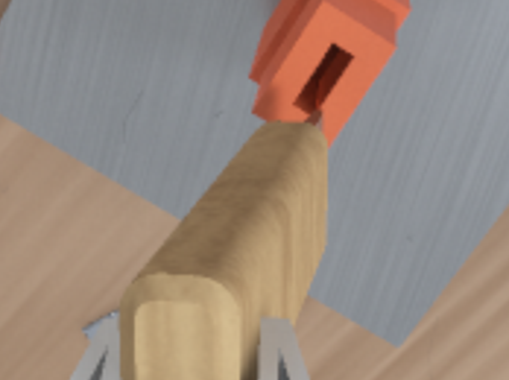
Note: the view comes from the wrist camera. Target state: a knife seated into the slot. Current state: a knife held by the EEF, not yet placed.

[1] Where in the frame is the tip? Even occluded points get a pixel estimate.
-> [319, 140]
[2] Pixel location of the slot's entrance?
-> [323, 80]
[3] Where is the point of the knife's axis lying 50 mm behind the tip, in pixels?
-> [278, 212]
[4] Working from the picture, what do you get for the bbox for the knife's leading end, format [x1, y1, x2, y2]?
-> [315, 108, 323, 171]
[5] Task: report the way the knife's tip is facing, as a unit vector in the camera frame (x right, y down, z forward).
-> [0.13, -0.32, 0.94]
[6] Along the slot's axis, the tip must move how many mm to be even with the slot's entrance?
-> 12.2 mm
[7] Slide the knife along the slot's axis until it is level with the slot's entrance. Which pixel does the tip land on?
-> [322, 118]
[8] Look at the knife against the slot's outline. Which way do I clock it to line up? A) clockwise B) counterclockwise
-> A
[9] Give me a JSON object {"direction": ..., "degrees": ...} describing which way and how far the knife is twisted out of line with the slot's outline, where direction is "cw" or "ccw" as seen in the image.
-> {"direction": "ccw", "degrees": 31.7}
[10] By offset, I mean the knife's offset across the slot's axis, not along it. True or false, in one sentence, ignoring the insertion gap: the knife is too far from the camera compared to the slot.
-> True, it is too far from the camera.
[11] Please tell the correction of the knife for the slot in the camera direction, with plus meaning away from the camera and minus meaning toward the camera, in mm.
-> -7.0 mm
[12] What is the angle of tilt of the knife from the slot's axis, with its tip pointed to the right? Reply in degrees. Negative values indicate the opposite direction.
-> 5.1
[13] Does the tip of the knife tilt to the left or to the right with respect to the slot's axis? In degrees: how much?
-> Right, 5.1 degrees
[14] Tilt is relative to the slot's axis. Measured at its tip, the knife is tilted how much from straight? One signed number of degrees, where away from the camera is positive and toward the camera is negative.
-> +7.3°
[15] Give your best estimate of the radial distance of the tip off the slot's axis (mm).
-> 7.1 mm
